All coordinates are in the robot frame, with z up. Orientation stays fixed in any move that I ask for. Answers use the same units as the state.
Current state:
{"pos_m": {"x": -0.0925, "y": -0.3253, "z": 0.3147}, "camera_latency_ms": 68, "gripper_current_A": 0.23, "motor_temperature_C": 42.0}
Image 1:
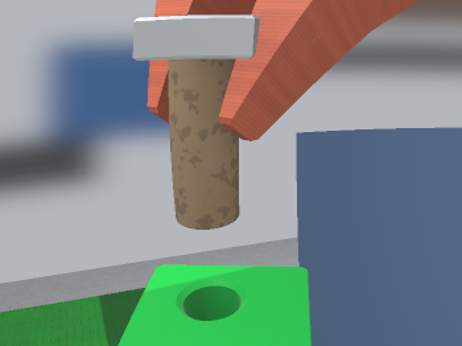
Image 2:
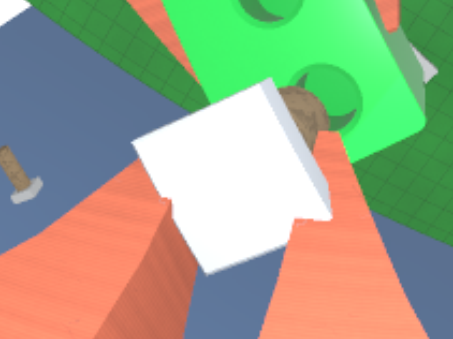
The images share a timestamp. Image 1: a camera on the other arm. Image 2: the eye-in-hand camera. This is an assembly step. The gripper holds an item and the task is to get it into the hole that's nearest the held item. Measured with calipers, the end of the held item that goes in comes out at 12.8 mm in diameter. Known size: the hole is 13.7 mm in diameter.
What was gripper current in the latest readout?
0.23 A

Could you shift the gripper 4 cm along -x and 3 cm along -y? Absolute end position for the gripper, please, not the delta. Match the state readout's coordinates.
{"x": -0.1325, "y": -0.3553, "z": 0.3147}
